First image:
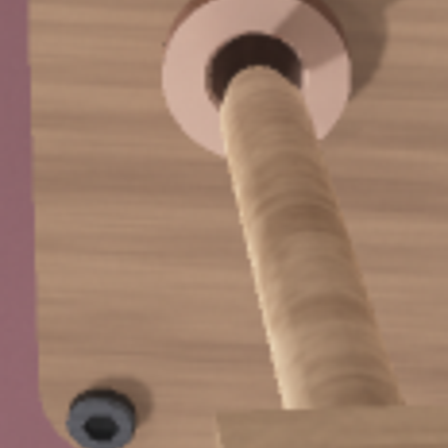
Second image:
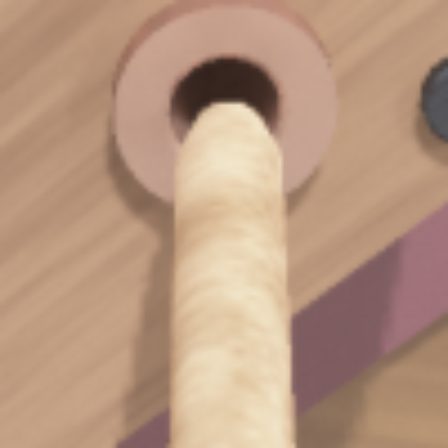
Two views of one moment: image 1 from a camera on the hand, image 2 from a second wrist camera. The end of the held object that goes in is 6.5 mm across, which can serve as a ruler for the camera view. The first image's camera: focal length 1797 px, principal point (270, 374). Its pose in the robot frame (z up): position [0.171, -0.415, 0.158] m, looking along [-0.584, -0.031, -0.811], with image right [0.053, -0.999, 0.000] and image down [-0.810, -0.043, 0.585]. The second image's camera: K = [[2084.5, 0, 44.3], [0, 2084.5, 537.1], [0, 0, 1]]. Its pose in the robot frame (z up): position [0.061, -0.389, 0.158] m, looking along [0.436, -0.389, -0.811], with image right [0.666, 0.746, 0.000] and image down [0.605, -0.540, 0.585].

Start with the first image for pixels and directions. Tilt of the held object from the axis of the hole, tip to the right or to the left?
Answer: Left
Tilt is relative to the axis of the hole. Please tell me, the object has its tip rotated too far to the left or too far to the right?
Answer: Too far to the left.
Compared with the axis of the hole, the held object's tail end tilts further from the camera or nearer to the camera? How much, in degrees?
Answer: 2° nearer
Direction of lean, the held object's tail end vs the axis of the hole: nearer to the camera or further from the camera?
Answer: Nearer
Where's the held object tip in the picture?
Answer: (257, 94)
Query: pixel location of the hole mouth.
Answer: (256, 78)
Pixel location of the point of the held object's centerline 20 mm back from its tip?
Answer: (293, 223)
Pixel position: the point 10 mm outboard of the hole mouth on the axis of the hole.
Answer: (255, 142)
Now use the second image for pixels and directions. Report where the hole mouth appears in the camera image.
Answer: (225, 113)
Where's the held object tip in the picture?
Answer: (228, 133)
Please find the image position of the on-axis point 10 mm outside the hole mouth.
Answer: (237, 183)
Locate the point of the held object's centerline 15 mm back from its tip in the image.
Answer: (229, 272)
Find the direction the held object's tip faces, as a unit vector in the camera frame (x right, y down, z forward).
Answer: [0.06, -0.67, 0.74]
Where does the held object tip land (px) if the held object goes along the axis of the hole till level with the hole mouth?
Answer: (225, 115)
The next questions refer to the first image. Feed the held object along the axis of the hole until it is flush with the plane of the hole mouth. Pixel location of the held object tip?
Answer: (257, 77)
